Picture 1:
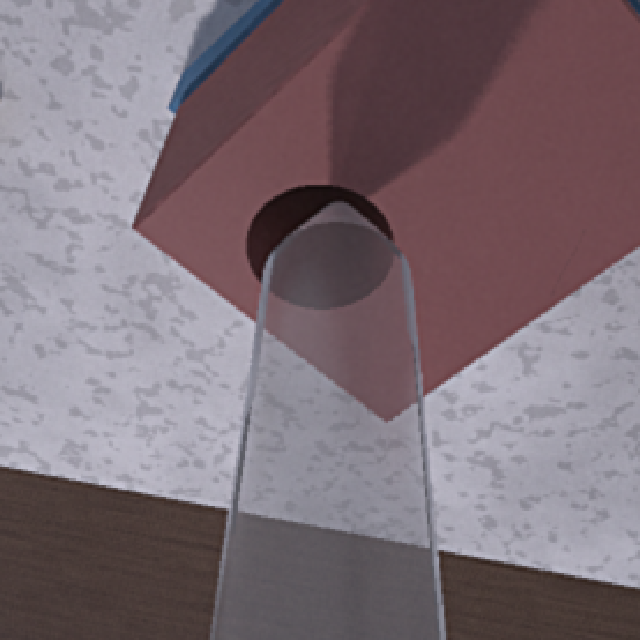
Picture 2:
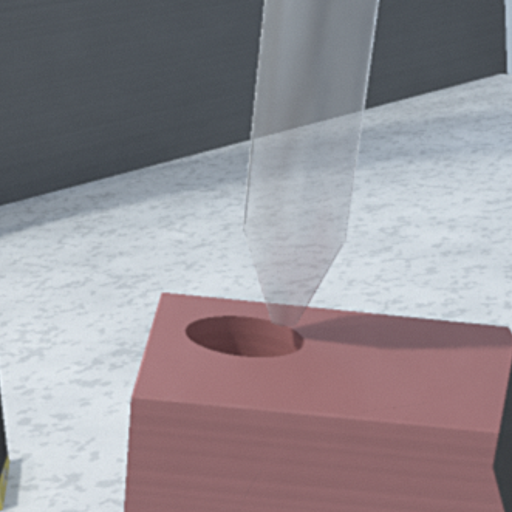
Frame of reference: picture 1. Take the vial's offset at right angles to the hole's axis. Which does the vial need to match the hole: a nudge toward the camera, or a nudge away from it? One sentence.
It needs a nudge away from the camera.
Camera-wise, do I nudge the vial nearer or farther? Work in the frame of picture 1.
farther
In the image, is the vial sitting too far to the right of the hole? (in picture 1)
Yes
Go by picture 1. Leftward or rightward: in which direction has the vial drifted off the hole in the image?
Rightward
